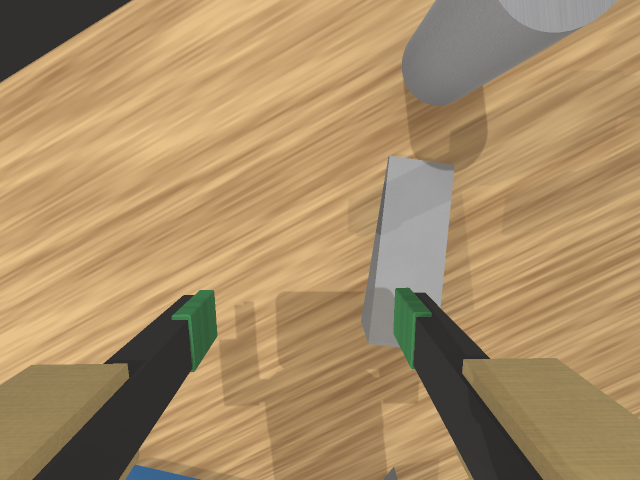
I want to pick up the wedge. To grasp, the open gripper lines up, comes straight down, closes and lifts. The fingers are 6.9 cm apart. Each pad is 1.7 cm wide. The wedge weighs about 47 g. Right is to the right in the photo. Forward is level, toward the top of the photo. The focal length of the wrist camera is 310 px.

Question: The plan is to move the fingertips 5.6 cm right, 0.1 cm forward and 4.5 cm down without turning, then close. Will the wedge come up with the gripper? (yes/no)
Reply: yes

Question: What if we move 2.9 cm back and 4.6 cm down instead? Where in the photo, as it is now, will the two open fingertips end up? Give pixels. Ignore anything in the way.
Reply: (246, 327) and (371, 326)

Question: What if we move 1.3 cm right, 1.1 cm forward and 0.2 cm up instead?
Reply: (247, 286) and (430, 284)
